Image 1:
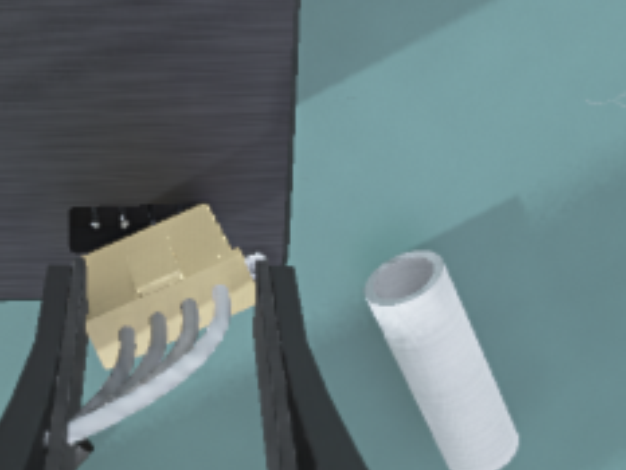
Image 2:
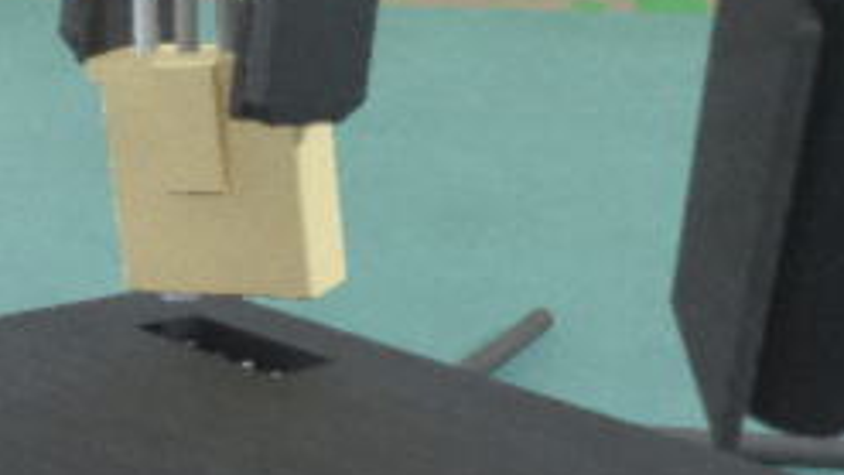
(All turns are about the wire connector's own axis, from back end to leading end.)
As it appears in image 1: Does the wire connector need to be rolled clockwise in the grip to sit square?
Yes

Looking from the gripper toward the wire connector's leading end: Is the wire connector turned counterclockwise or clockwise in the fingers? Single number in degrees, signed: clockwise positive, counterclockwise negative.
-23

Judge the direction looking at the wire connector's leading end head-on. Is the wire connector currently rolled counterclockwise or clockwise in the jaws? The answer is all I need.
Clockwise

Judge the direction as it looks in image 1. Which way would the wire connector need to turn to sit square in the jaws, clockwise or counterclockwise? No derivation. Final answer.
Clockwise
